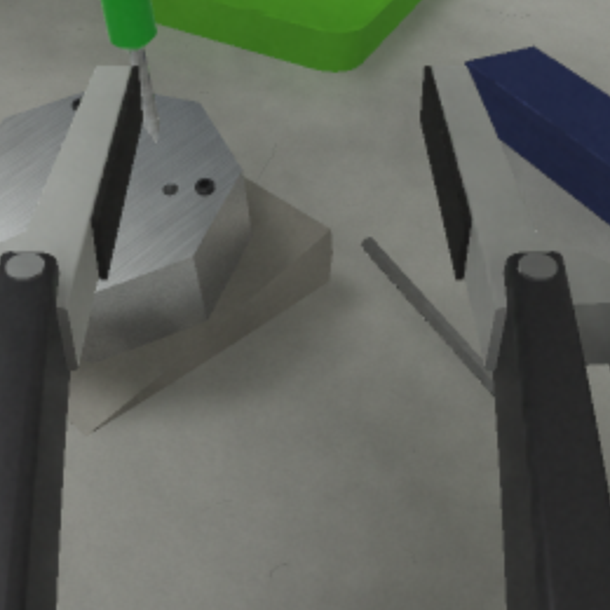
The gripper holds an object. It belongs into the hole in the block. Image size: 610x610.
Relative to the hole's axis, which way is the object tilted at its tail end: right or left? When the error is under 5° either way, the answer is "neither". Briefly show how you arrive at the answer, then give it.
Leading end at (156, 142)
30 mm back along its center line: (131, 24)
If it were straight, that would be at (131, 24)
The difference has a component of 0.0 px left
At about 5.25 px/mm, that's 0.0 / 5.25 = 0.0 mm
Its tail end leans asin(0.0 / 30) = 0° that way
Final answer: neither
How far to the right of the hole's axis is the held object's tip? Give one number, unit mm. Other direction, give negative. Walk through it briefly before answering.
Leading end at (156, 142), hole at (170, 189)
Gap along the axis ≈ 15.8 mm
Pushed straight in, it lands at (168, 195)
Its miss has a component of 3.6 px left
Scale that way ≈ 4.54 px/mm
Offset = 3.6 / 4.54 = 0.8 mm
Final answer: -0.8
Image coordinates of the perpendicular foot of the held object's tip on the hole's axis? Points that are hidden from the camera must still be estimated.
(158, 136)
